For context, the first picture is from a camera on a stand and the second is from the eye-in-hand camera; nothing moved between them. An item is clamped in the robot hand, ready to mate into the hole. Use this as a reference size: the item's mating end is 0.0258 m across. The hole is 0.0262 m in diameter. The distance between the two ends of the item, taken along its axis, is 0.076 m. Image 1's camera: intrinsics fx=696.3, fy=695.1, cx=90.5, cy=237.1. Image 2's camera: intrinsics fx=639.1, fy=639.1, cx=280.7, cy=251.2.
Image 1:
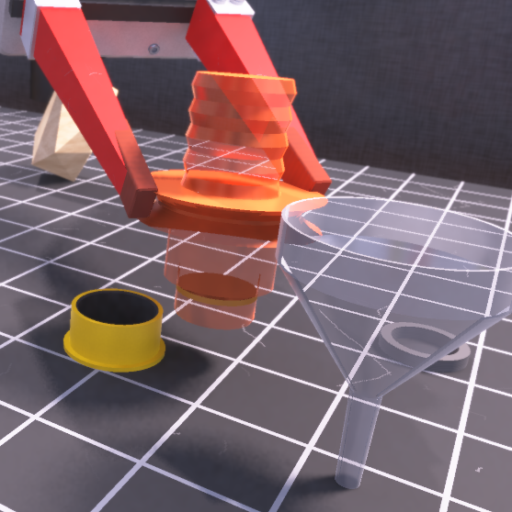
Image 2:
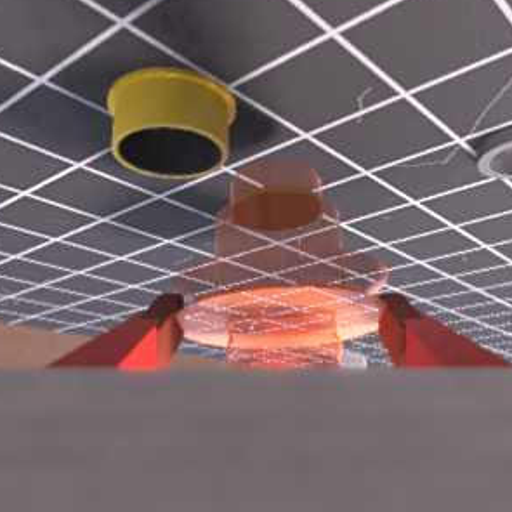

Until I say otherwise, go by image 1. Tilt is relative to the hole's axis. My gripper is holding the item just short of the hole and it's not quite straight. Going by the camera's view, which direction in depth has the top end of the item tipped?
Away from the camera
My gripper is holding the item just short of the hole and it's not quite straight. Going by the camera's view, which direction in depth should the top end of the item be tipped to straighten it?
Toward the camera
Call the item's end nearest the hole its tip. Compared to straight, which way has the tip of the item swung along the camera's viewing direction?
Toward the camera
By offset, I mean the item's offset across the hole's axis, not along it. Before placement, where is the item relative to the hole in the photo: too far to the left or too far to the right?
It's too far to the right.
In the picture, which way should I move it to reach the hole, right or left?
left
